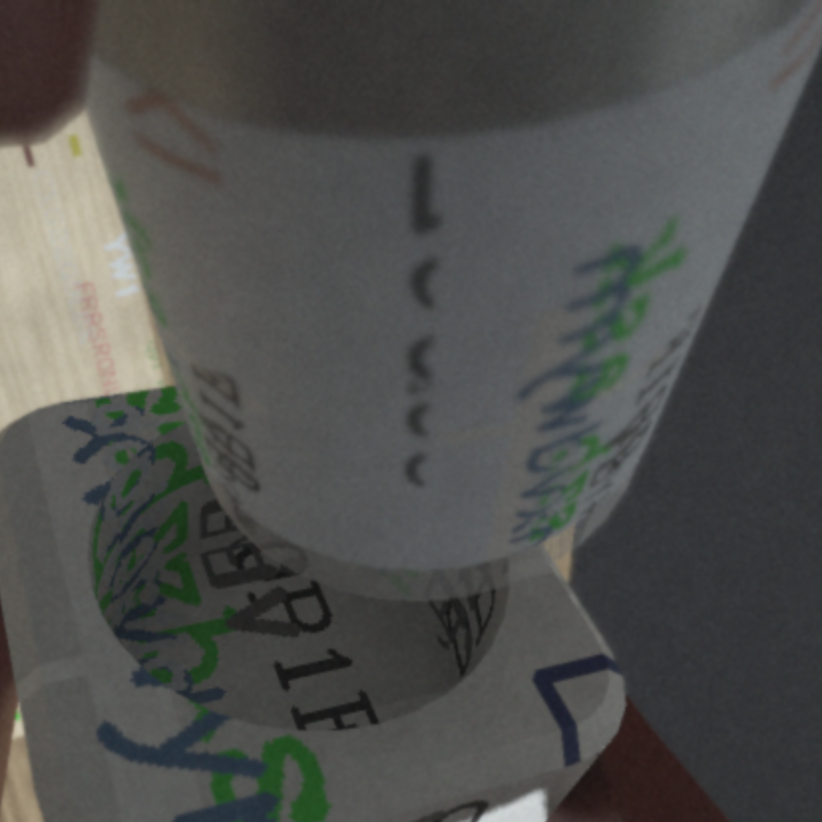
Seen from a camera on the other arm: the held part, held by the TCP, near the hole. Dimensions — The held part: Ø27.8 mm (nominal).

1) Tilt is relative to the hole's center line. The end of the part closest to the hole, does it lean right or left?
It leans right.
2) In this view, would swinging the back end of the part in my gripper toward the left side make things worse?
Yes
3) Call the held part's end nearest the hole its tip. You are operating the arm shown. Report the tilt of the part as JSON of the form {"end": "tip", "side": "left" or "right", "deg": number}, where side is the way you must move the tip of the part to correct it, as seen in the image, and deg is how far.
{"end": "tip", "side": "left", "deg": 8.6}
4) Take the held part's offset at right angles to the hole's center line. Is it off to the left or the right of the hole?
right
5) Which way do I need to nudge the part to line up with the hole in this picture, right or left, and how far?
Left, 5.9 mm
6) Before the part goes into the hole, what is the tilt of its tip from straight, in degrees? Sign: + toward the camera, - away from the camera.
-13.2°
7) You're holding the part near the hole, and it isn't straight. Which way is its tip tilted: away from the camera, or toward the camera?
away
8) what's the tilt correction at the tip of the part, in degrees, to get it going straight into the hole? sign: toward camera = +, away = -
+13.2°
